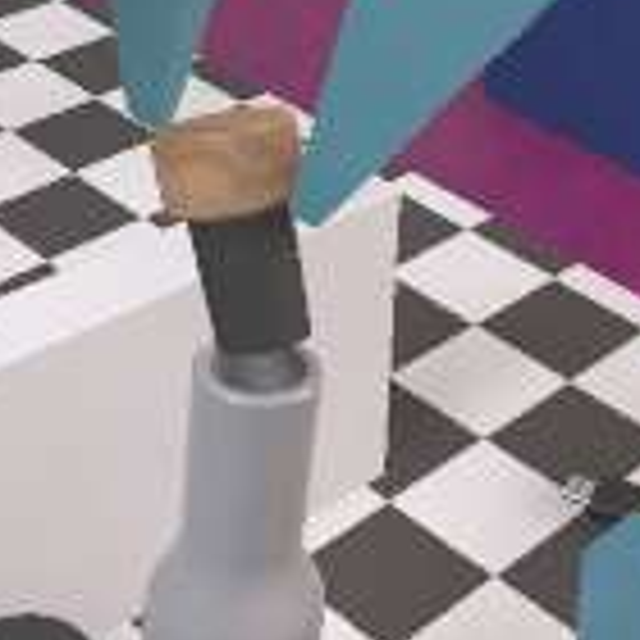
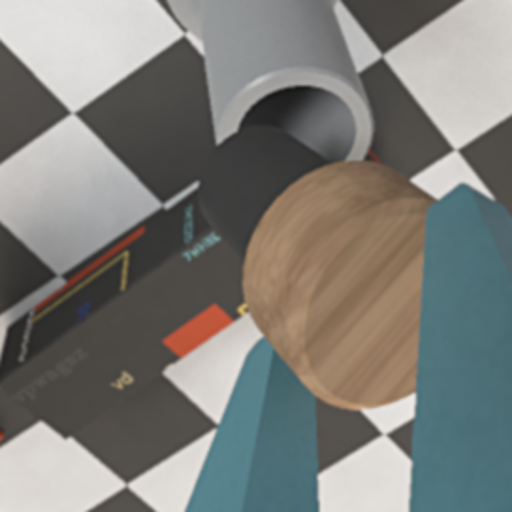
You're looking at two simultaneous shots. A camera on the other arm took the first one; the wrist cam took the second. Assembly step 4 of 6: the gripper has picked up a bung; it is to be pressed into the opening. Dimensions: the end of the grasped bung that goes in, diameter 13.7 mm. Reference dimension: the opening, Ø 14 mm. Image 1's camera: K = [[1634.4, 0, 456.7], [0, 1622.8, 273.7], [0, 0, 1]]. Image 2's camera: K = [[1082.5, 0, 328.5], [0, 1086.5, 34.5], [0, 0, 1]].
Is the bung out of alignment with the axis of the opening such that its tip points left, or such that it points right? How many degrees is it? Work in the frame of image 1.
Right, 16°
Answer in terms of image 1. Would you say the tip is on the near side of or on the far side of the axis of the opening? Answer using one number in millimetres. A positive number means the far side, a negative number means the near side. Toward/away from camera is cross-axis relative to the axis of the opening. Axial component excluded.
-5.8
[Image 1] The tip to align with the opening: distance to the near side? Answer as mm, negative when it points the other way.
-5.8
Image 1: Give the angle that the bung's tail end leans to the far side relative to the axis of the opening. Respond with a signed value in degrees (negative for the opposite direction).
15
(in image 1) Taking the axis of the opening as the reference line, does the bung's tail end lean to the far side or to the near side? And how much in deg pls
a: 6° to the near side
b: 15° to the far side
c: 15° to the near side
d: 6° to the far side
b
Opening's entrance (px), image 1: (258, 365)
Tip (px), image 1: (264, 339)
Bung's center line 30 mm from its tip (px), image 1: (221, 121)
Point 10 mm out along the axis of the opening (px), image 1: (264, 305)
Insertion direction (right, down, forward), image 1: [-0.14, 0.86, 0.50]
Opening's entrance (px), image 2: (296, 136)
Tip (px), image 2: (253, 182)
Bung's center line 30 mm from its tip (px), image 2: (396, 310)
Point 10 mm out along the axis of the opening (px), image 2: (310, 190)
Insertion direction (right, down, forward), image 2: [-0.17, -0.49, 0.85]
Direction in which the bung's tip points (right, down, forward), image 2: [-0.46, -0.24, 0.86]
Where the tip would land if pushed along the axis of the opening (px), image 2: (245, 138)
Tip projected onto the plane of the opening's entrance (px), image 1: (259, 389)
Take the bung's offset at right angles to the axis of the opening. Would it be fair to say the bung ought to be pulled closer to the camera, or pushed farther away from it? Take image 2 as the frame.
pushed
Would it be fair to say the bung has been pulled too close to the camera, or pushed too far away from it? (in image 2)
pulled
